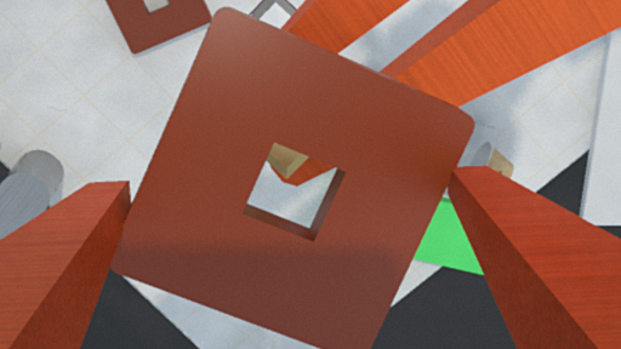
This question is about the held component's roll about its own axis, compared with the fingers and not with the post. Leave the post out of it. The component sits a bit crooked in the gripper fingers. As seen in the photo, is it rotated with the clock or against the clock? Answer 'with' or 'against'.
with

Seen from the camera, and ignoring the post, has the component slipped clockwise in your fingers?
Yes

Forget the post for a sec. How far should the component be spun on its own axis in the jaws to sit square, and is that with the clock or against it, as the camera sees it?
26 degrees against the clock

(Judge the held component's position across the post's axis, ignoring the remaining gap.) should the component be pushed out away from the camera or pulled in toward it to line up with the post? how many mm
pulled in toward the camera, 2 mm

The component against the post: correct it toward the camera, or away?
toward the camera

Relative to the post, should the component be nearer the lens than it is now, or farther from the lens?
Nearer

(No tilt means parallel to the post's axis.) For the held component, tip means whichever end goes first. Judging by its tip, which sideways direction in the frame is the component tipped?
Left

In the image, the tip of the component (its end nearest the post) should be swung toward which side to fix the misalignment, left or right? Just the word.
right

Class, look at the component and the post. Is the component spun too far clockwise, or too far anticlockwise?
anticlockwise

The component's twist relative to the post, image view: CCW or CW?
CCW

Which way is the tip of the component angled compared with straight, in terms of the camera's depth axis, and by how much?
Away from the camera, 7°

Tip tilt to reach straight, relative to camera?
7° toward the camera.

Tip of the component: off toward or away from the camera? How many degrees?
Away, 7°
